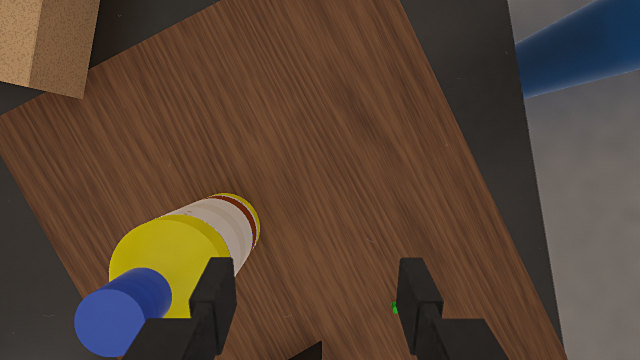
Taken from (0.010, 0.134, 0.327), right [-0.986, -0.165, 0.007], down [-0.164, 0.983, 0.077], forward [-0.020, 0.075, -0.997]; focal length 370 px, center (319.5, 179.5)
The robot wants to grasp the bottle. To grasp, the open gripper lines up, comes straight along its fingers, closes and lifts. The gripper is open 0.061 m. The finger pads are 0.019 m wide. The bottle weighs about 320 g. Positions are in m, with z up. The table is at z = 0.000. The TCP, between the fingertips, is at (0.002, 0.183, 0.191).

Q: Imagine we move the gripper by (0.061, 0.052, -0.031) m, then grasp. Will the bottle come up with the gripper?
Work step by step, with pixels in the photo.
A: Open fingertips: (102, 345) and (234, 345)
Their height above the table: 0.161 m
Way in: clear.
The fingers overlap it by 0.004 m from their tips.
They only catch its edge, so the first finger pushes it aside.
Answer: No

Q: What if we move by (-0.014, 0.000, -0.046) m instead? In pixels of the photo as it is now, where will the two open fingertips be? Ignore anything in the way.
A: (283, 254) and (405, 254)

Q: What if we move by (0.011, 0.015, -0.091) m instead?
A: (247, 251) and (344, 252)
